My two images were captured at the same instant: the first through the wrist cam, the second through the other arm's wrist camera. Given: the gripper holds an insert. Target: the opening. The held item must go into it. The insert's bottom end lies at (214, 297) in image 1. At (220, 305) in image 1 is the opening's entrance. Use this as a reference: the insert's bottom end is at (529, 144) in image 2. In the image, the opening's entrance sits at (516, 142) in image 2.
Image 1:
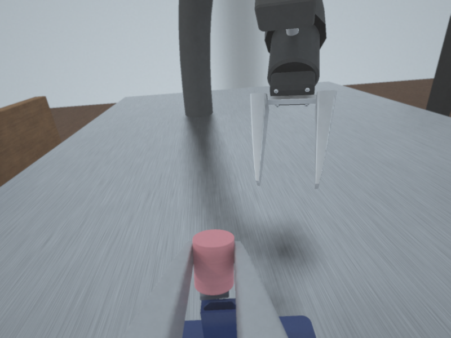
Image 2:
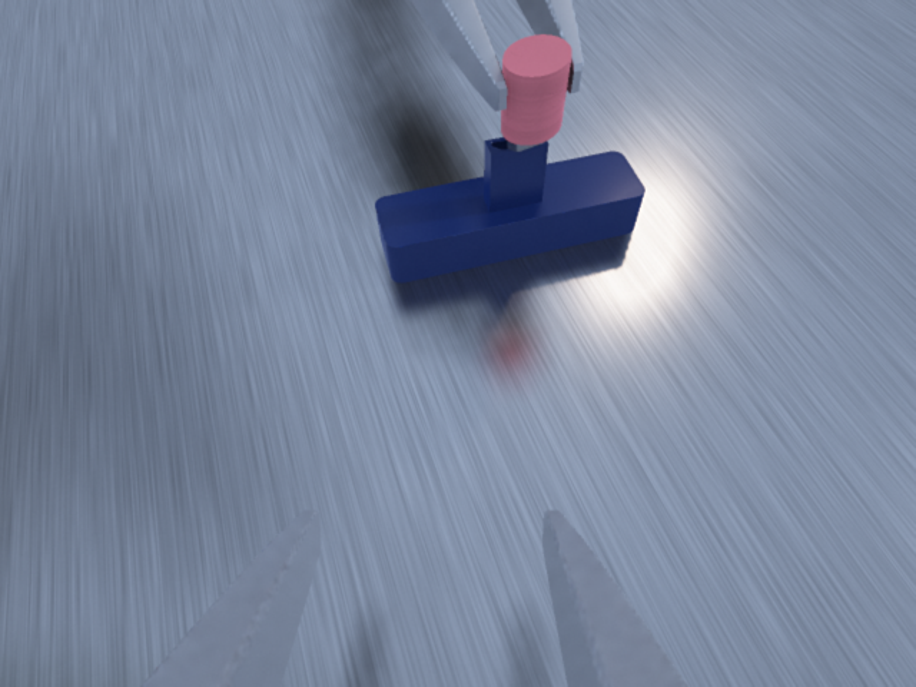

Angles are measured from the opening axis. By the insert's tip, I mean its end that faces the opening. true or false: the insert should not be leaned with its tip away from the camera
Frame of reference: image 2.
true
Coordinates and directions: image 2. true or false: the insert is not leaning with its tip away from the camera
false
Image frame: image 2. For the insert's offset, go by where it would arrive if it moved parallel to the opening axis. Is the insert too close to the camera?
Yes.
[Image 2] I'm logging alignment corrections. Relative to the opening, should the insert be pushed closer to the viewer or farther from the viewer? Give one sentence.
It should be pushed farther from the viewer.
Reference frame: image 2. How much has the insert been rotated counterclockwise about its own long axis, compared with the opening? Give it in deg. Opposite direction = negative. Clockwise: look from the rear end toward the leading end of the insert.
+7
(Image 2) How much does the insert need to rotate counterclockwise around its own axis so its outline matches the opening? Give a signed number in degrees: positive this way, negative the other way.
-7
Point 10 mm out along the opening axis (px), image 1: (219, 292)
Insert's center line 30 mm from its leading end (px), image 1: (213, 251)
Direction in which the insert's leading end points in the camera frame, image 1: [0.00, 0.96, 0.29]
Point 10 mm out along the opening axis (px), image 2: (518, 118)
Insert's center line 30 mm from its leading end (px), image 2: (535, 77)
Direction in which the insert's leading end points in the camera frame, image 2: [0.04, 0.43, 0.90]
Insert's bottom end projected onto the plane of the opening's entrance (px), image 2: (529, 147)
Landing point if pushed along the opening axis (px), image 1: (214, 298)
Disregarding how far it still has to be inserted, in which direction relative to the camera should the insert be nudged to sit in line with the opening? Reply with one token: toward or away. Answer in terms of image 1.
toward
